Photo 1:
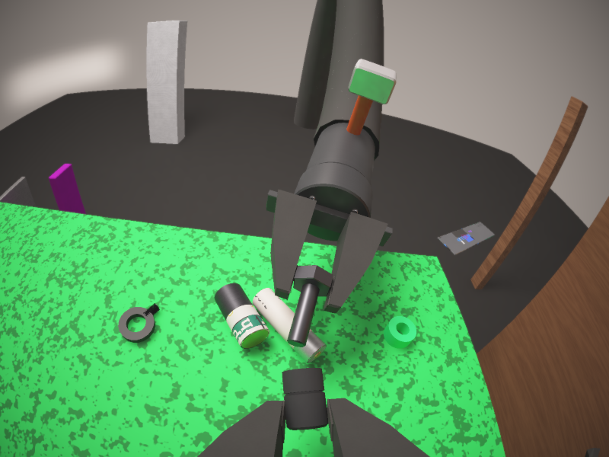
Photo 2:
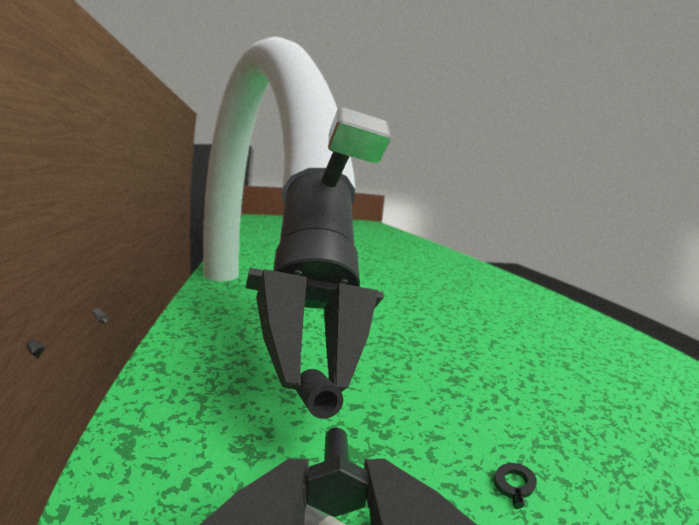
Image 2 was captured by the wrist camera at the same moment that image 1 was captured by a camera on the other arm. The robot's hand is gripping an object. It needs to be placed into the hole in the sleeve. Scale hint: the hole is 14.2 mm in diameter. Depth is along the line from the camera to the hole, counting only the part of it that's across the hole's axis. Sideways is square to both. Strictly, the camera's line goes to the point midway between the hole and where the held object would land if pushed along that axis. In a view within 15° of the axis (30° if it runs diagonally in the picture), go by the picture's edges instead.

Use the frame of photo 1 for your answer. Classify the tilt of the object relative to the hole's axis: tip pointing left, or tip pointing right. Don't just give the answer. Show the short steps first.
Tip at (295, 344)
30 mm back along its center line: (307, 300)
If it were straight, that would be at (291, 298)
The difference has a component of 15.6 px right
At about 1.57 px/mm, that's 15.6 / 1.57 = 9.9 mm
Its tail end leans asin(9.9 / 30) = 19° that way, so its tip points left
Answer: left
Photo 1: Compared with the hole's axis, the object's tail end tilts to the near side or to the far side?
far side
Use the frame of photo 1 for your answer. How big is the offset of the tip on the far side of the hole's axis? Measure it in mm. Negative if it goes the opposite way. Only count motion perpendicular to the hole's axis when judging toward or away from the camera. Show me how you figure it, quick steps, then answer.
Photo 1: tip at (295, 344), hole at (301, 371)
Photo 2: tip at (336, 436), hole at (325, 402)
Let g be the gap along the axis, d the offset away from photo 1's camera, and s the offset to the right in photo 1
s ≈ -1.8 mm
In photo 1 it looks 16.5 mm out along the axis: 0.99 g - 0.13 d = 16.5
In photo 2 it looks -7.4 mm across the axis (right is positive): -0.7 d - 0.72 s = -7.4
Solving: g = 18.3 mm, d = 12.4 mm
Answer: +12.4
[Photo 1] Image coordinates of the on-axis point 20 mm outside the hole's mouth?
(298, 336)
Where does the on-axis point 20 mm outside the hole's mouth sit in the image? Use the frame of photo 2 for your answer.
(337, 416)
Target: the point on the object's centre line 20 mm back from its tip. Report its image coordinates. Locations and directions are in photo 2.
(336, 456)
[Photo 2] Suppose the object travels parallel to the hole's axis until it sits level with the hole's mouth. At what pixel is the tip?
(325, 421)
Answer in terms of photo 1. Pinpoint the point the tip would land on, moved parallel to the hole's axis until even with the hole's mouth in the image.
(298, 373)
